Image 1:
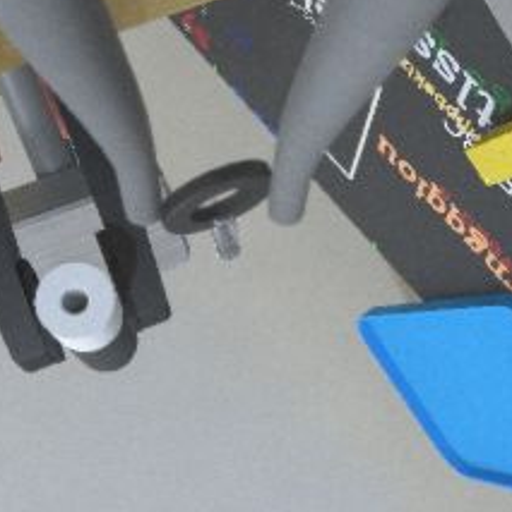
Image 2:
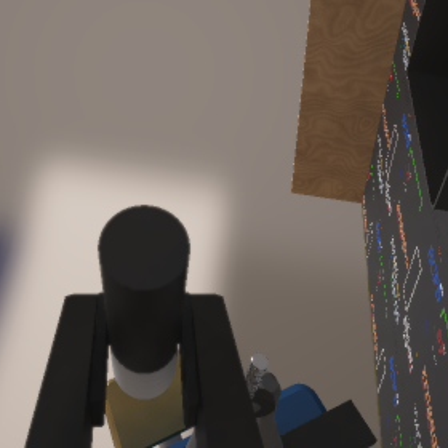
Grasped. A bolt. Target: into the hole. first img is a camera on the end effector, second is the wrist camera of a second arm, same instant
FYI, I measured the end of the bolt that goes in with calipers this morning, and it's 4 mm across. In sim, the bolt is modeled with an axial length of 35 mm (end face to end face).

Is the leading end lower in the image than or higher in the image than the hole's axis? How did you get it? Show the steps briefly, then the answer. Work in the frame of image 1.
Leading end at (228, 249), hole at (74, 300)
Gap along the axis ≈ 10.7 mm
Pushed straight in, it lands at (228, 263)
Its miss has a component of 38.7 px toward the top of the picture
Scale that way ≈ 5.53 px/mm
Offset = 38.7 / 5.53 = 7.0 mm
=> higher

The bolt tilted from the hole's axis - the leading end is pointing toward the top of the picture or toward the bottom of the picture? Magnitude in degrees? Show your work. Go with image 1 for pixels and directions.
Leading end at (228, 249)
30 mm back along its center line: (216, 191)
If it were straight, that would be at (229, 199)
The difference has a component of 8.5 px toward the top of the picture
At about 6.87 px/mm, that's 8.5 / 6.87 = 1.2 mm
Its back end leans asin(1.2 / 30) = 2° that way, so its leading end points toward the bottom of the picture
=> down, 2 degrees

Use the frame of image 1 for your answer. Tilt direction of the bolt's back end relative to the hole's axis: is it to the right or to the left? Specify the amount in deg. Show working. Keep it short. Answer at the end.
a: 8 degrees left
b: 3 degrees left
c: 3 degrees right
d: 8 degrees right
Leading end at (228, 249)
30 mm back along its center line: (216, 191)
If it were straight, that would be at (229, 199)
The difference has a component of 13.0 px to the left
At about 7.2 px/mm, that's 13.0 / 7.2 = 1.8 mm
Its back end leans asin(1.8 / 30) = 3° that way, so its leading end points to the right
=> b

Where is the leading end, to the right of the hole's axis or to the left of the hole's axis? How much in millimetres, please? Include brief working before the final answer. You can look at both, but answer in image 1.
Leading end at (228, 249), hole at (74, 300)
Gap along the axis ≈ 10.7 mm
Pushed straight in, it lands at (228, 263)
Its miss has a component of 152.5 px to the right
Scale that way ≈ 5.71 px/mm
Offset = 152.5 / 5.71 = 26.7 mm
=> right, 26.7 mm
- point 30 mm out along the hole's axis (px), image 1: (45, 262)
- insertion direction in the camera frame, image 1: [-0.06, 0.22, 0.97]
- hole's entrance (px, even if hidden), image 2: (144, 362)
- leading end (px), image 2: (260, 361)
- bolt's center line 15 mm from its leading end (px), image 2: (249, 385)
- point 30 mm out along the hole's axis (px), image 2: (144, 403)
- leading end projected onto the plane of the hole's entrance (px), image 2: (267, 344)

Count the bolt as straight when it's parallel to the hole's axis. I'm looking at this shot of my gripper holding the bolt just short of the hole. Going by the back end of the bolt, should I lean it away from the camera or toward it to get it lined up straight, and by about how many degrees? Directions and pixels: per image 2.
Away from the camera, 4°

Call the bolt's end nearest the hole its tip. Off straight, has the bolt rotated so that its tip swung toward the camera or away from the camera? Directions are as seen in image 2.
Away from the camera
